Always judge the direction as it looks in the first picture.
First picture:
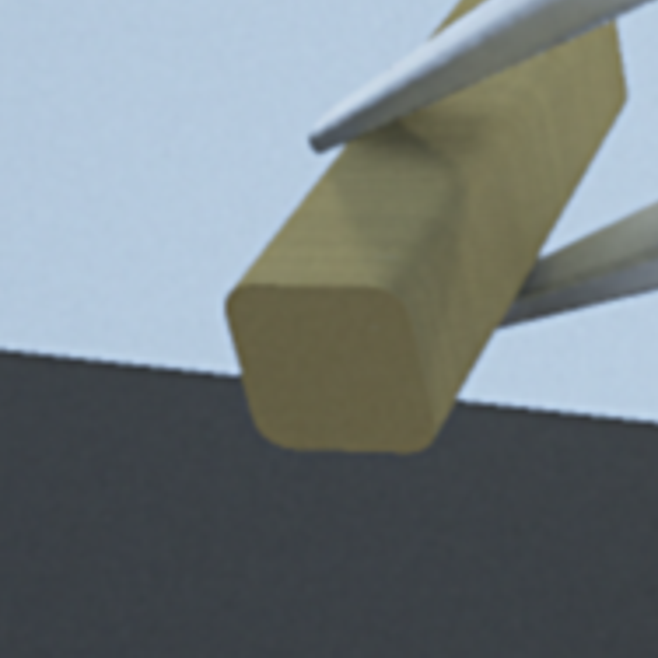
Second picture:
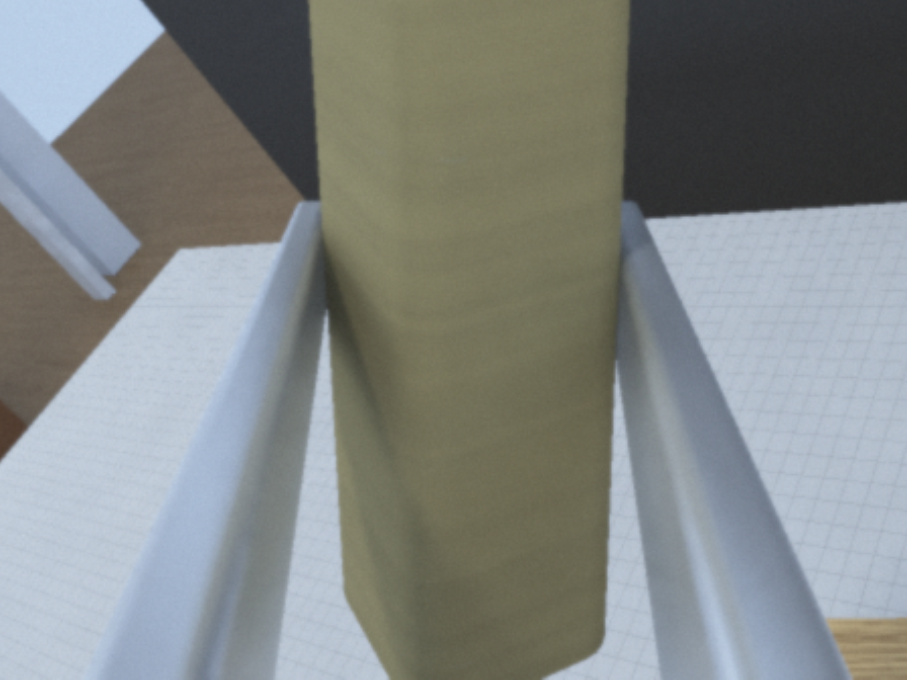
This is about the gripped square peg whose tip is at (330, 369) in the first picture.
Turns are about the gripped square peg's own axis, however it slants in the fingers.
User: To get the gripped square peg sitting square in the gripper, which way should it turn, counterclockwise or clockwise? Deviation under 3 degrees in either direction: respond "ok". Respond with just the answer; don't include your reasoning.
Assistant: Counterclockwise
